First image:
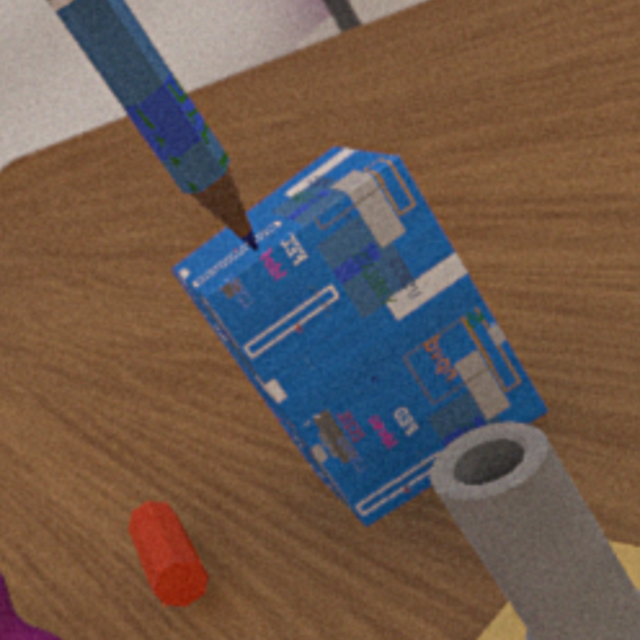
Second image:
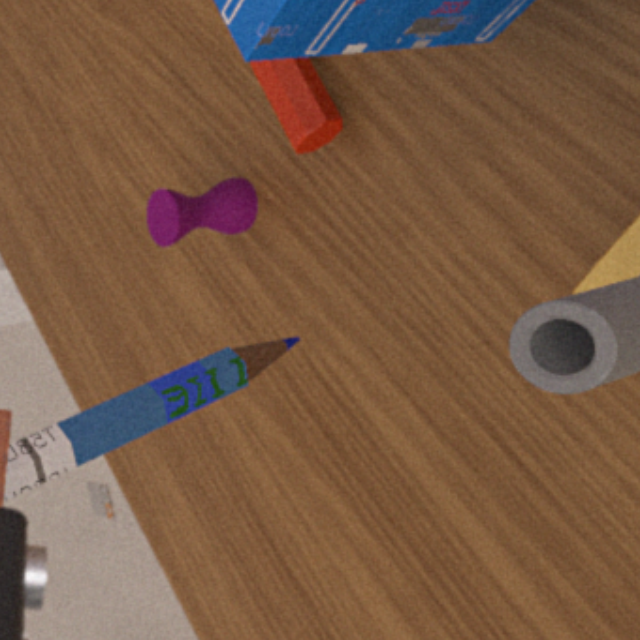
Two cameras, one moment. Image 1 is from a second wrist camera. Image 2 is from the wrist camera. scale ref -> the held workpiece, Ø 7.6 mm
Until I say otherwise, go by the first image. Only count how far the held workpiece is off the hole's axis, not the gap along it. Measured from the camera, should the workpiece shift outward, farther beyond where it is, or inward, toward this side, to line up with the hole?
Inward

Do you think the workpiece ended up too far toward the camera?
No

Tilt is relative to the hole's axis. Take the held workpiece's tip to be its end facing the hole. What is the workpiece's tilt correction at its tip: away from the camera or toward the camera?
The tip needs 8° toward the camera.
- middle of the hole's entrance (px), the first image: [485, 458]
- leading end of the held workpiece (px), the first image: [256, 249]
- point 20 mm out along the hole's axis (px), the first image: [418, 352]
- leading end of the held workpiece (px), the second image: [298, 338]
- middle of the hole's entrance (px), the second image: [557, 348]
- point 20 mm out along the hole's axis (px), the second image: [472, 375]
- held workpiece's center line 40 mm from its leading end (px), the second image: [87, 435]
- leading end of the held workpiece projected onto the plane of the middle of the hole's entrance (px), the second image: [473, 293]
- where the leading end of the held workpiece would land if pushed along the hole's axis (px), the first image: [390, 449]
